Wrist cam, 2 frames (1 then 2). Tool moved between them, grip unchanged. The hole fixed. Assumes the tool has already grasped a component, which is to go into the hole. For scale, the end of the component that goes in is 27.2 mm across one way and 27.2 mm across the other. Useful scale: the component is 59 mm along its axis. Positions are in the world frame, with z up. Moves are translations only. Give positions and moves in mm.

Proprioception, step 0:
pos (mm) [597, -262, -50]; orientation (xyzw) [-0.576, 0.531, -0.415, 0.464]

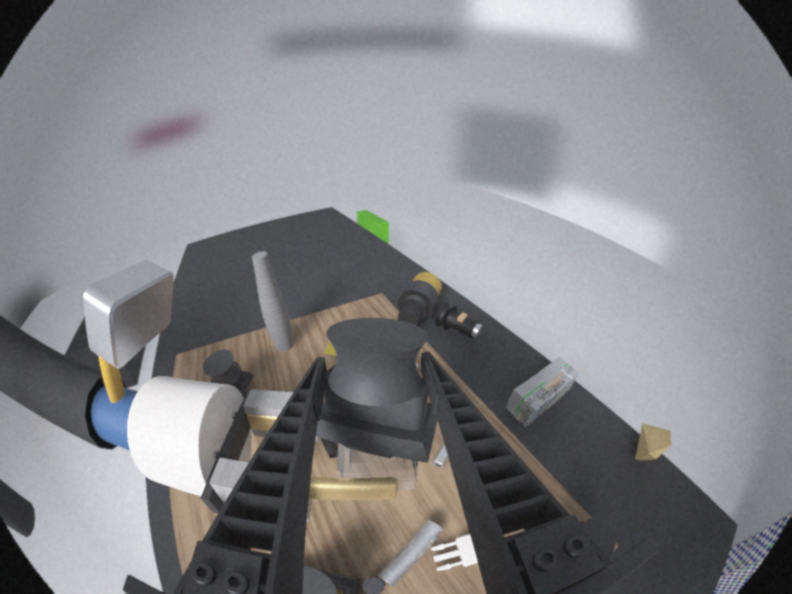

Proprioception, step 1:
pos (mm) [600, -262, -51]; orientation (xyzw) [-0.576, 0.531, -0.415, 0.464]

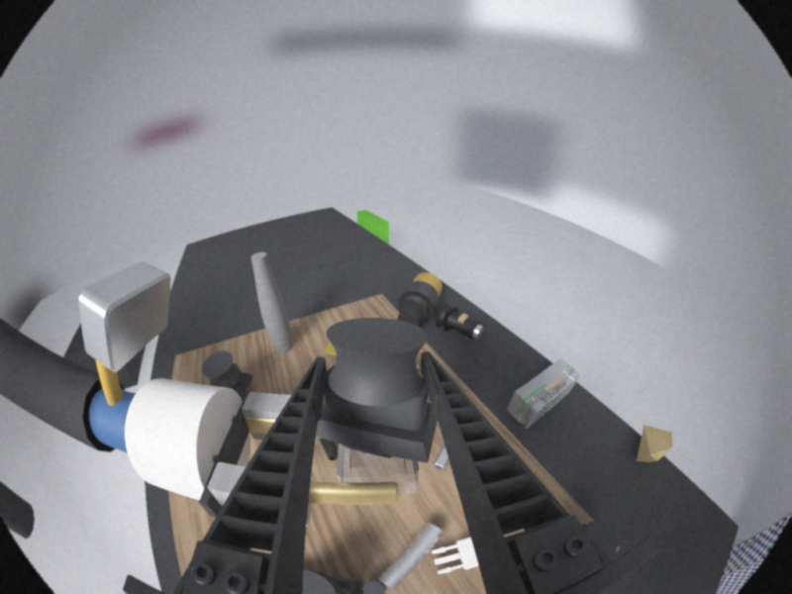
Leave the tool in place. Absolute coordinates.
[600, -262, -51]

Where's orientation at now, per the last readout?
[-0.576, 0.531, -0.415, 0.464]
